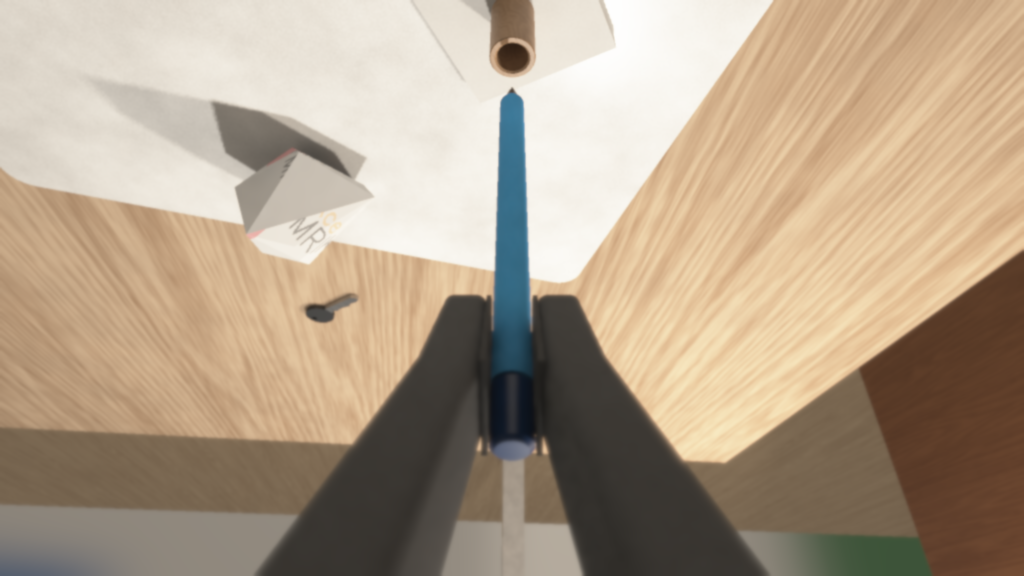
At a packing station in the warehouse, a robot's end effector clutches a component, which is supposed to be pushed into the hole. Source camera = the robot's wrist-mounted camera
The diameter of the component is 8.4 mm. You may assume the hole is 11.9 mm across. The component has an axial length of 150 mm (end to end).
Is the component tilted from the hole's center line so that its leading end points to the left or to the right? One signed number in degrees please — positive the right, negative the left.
0

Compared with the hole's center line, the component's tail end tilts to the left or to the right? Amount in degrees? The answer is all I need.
0 deg

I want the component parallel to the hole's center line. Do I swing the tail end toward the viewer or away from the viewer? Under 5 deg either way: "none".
Away

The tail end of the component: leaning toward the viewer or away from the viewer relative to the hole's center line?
Toward

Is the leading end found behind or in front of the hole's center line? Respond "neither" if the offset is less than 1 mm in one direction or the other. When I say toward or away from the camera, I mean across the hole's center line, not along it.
Behind

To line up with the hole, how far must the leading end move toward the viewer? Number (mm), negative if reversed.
4.2
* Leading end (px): x=512, y=87
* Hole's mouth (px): x=512, y=58
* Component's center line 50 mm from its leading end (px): x=512, y=159
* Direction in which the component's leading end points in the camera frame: [0.00, -0.68, 0.73]
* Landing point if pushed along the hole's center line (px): x=512, y=68
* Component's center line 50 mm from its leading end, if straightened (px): x=511, y=188
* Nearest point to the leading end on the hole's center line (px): x=512, y=77
